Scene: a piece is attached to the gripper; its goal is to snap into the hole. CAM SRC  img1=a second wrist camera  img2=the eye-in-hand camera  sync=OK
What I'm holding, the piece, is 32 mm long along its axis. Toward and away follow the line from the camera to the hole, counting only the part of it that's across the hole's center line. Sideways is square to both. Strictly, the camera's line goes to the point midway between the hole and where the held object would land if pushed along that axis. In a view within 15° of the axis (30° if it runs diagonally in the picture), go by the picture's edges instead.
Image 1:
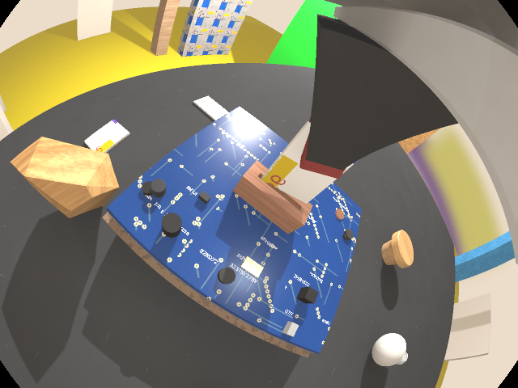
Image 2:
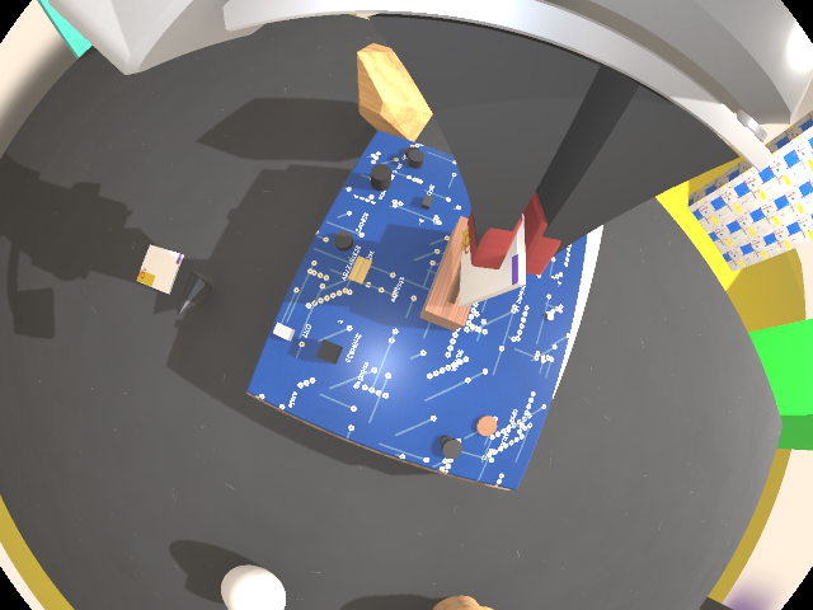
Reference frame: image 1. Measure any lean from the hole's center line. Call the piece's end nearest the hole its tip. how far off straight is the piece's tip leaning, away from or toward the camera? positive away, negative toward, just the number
-8°

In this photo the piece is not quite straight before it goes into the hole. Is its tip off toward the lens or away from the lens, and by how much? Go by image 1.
Toward the lens, 8°

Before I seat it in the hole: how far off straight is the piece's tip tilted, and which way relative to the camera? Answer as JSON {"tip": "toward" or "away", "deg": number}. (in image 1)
{"tip": "toward", "deg": 8}

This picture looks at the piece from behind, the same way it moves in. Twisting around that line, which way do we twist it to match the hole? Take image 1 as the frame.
Clockwise.

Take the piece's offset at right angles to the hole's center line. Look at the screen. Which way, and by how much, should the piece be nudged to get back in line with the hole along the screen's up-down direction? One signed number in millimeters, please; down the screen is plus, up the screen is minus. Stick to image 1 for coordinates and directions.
-1.1 mm

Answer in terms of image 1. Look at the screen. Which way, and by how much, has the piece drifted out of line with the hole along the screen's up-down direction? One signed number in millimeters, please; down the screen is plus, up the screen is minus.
+1.1 mm

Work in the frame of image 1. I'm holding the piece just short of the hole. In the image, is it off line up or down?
down
